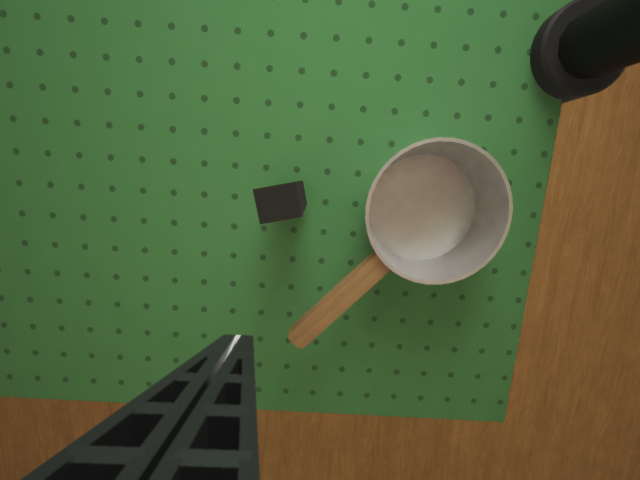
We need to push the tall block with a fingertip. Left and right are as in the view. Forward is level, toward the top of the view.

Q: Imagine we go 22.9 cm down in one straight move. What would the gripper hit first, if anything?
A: Nothing
